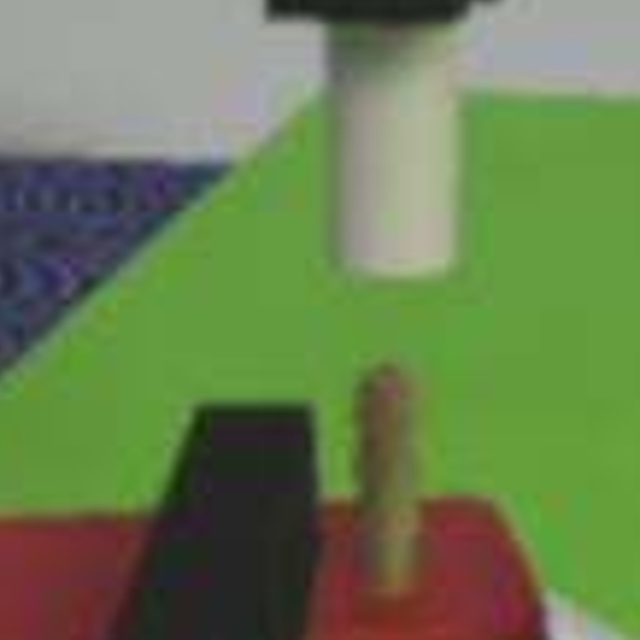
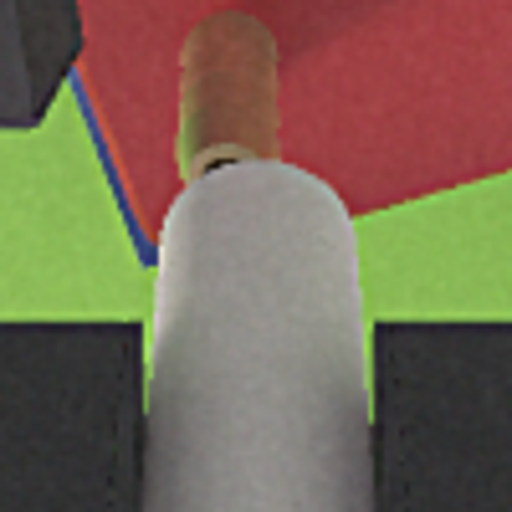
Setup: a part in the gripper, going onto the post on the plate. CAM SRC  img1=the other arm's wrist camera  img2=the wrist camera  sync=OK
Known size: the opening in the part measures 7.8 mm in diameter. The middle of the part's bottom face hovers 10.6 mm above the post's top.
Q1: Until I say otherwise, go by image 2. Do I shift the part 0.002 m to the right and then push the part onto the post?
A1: Not yet. That move goes the wrong way. Move the part 0.002 m to the left. Then slide it straight on.
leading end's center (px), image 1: [391, 263]
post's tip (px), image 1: [386, 370]
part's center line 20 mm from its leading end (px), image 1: [391, 60]
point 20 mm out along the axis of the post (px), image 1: [386, 174]
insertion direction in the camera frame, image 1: [-0.03, 0.94, 0.35]
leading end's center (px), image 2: [258, 248]
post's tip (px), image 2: [226, 182]
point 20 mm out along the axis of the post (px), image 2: [223, 312]
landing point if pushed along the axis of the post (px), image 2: [258, 183]
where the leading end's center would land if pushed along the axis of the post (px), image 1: [390, 363]
